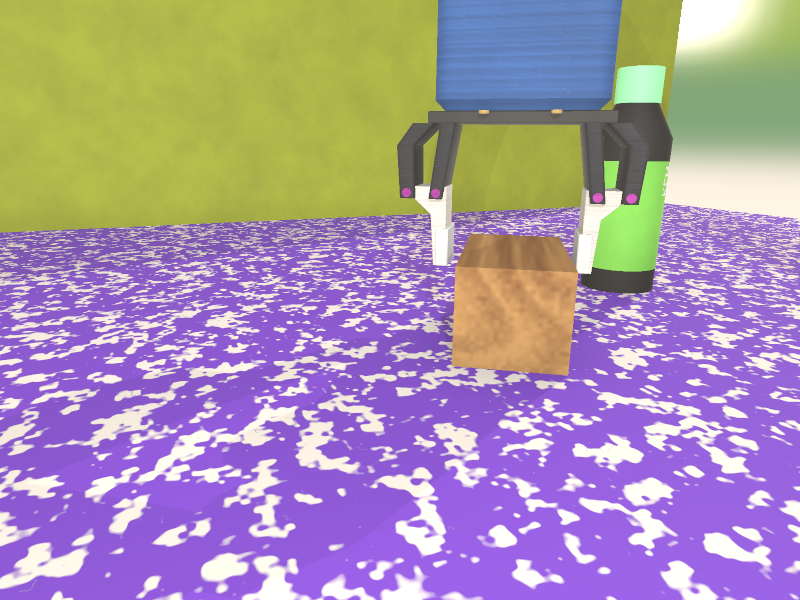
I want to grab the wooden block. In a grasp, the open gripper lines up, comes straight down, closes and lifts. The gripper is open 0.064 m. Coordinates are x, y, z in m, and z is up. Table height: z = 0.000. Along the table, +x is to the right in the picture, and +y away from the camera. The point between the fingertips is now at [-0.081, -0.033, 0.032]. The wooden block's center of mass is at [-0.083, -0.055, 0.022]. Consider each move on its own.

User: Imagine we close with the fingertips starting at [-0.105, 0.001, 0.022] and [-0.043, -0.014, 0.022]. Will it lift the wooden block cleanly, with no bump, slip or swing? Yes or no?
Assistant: Yes

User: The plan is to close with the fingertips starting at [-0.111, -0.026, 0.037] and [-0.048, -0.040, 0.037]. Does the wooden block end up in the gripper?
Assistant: Yes

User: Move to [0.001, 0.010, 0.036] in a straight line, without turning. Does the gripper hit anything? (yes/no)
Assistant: yes

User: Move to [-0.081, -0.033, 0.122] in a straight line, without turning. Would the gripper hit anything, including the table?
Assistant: No.

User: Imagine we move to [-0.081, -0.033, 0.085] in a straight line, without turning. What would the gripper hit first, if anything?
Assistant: Nothing

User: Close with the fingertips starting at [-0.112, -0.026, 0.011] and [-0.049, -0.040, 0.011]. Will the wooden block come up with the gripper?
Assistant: Yes

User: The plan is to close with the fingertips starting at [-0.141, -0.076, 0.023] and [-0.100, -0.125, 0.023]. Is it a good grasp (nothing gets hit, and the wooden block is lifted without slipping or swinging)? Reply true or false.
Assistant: false

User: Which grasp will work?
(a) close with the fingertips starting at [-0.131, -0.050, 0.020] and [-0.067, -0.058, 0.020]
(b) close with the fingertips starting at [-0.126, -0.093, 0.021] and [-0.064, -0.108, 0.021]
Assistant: (b)

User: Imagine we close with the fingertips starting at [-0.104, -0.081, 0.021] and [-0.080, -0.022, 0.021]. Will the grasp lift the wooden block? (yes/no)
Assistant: no

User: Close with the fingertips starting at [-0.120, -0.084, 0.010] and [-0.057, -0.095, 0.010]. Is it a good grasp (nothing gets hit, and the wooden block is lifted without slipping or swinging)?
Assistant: Yes

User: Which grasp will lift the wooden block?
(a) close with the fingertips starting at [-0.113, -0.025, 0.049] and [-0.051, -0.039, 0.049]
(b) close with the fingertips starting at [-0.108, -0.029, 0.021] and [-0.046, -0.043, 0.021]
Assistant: (b)
